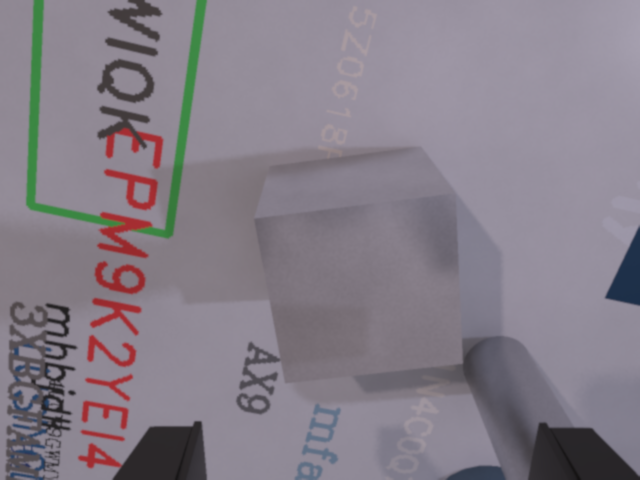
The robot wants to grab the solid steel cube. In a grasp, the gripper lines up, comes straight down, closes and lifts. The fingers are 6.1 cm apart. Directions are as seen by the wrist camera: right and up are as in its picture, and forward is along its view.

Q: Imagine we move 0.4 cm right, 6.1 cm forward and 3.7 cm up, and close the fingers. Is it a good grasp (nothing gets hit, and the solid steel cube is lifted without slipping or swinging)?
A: Yes.
